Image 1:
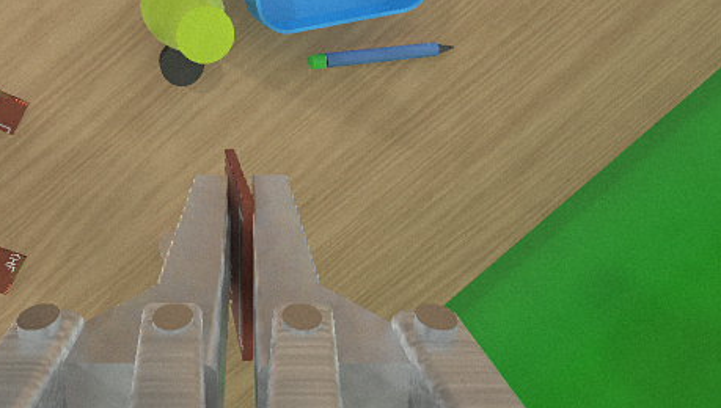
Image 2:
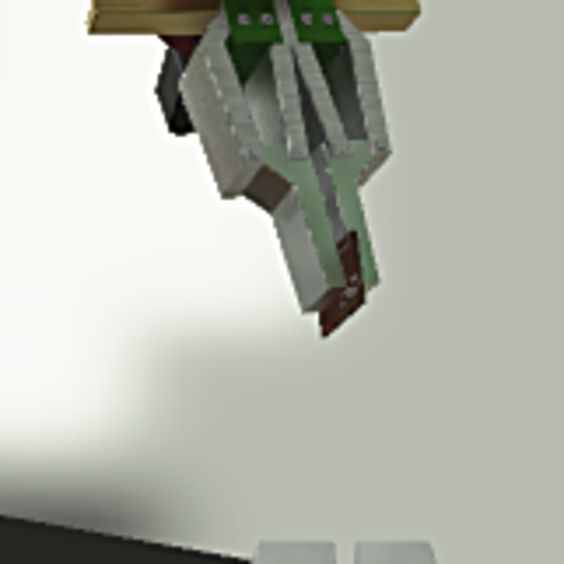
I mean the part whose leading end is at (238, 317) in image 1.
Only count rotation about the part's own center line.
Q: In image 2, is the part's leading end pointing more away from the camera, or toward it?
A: toward
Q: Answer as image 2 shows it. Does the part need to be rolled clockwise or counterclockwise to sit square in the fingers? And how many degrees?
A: counterclockwise, 9°
